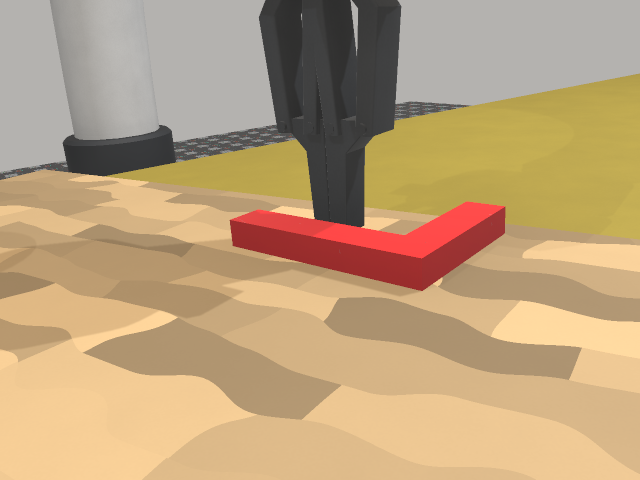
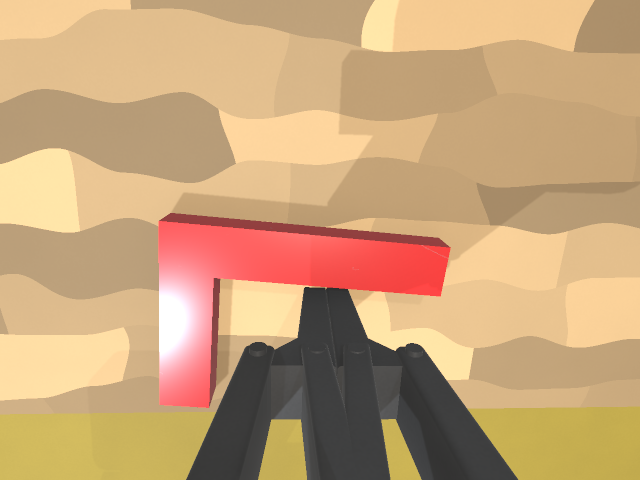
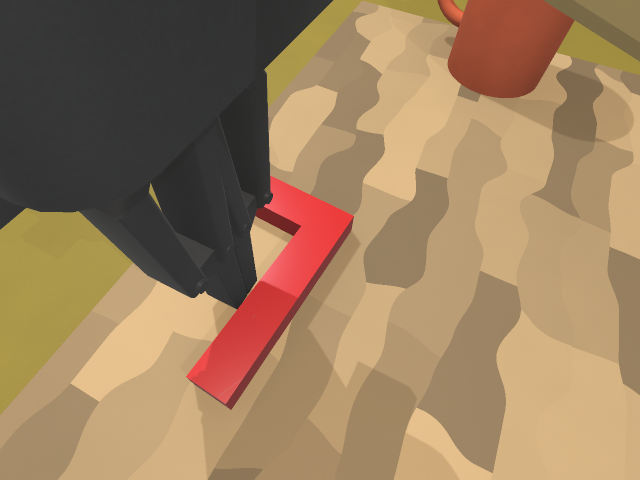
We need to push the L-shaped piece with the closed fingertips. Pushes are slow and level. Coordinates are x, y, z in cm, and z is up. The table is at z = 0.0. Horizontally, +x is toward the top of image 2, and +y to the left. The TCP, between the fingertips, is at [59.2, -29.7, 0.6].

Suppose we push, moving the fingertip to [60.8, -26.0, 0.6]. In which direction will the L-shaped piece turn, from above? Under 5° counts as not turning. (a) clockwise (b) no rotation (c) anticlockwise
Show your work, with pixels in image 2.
The push goes from [325, 307] to [224, 269].
In image 2, it goes mostly left.
The center of mass is at [263, 283].
The push's line passes through the center of mass.
Pushing left, through the center of mass, slides it with almost no turn.
Answer: b
